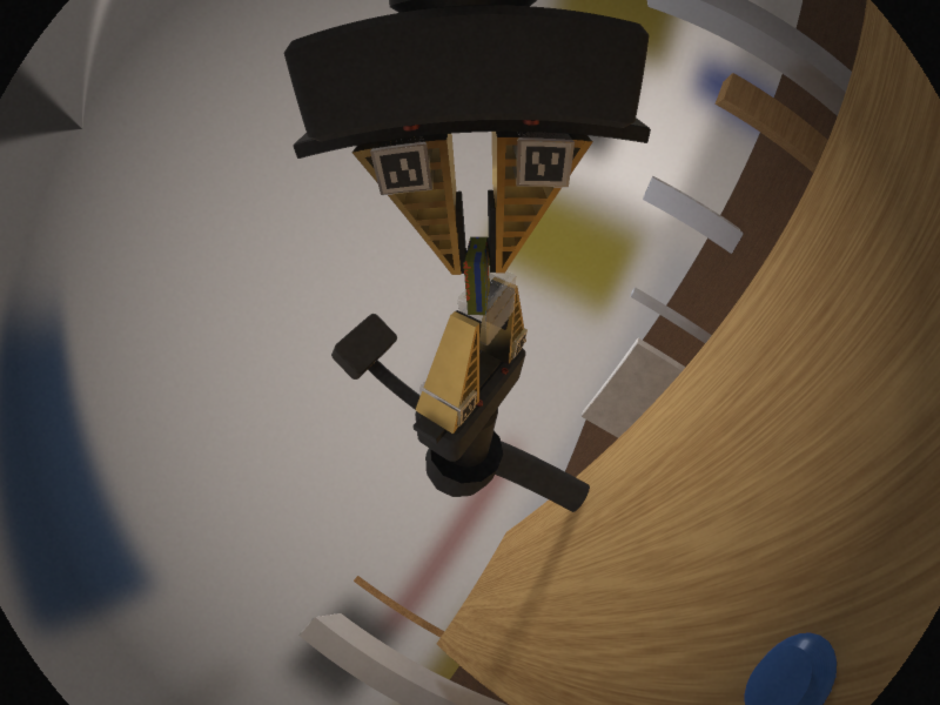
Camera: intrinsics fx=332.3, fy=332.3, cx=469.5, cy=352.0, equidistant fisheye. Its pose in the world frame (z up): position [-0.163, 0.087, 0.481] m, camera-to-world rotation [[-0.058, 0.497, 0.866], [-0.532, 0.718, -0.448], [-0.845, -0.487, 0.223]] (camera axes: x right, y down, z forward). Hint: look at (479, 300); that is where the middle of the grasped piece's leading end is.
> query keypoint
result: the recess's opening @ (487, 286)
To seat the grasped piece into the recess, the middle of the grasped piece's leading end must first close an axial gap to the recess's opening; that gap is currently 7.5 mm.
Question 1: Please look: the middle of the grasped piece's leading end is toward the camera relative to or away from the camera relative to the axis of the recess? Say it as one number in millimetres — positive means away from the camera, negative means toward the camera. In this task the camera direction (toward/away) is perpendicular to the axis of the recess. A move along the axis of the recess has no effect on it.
-16.7
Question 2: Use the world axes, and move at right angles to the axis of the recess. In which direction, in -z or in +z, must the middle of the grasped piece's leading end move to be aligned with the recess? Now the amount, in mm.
5.1 mm +z
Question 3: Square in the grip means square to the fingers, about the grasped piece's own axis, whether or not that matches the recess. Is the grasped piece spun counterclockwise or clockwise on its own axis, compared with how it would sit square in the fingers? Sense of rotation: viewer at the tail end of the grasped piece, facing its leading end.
clockwise
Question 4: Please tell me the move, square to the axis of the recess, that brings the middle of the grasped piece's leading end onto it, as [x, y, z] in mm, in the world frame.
[0.7, -16.4, 5.1]
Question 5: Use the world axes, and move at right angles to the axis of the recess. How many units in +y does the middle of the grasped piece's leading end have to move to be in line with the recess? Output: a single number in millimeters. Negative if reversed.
-16.4
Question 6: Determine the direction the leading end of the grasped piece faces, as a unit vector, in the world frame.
[0.98, 0.09, -0.19]
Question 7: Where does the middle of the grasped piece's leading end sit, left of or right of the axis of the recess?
left
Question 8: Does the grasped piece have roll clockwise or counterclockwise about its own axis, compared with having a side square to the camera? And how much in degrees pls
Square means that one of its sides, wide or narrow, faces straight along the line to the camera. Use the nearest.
8° clockwise
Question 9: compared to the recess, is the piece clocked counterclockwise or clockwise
counterclockwise
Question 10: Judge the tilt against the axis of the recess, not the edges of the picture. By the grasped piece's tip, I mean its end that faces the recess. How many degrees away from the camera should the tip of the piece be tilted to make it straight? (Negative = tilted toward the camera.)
6°
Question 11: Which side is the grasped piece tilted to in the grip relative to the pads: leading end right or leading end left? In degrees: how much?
0°
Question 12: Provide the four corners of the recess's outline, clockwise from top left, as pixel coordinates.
(491, 271), (505, 276), (484, 303), (468, 296)
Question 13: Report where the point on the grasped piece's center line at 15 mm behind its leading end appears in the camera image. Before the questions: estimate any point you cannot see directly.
(478, 274)
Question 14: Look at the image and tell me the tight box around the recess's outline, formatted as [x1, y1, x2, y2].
[468, 271, 505, 303]
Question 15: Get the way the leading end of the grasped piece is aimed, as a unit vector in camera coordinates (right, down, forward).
[0.06, 0.64, 0.77]
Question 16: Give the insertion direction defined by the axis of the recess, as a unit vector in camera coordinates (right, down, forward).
[0.05, 0.55, 0.83]
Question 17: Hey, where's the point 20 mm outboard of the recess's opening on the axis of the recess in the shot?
(487, 256)
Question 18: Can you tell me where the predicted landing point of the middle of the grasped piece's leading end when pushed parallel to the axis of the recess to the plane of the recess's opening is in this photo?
(479, 310)
